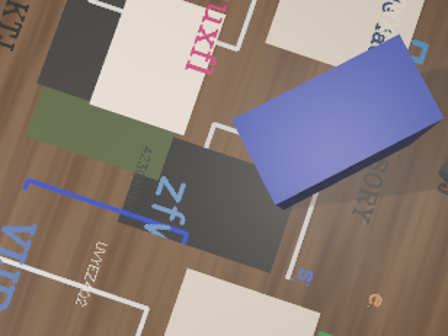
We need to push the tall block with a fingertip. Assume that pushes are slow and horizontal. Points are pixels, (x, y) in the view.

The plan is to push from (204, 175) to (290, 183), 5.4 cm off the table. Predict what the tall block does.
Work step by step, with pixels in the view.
In the view, it goes mostly right.
The center of mass is at (333, 134). Projected to the push's height, it's at (335, 126).
The push's line passes below the center of mass.
Pushing right, below the center of mass, turns it counterclockwise.
Answer: It slides, and turns counterclockwise by about 15° (seen from above).
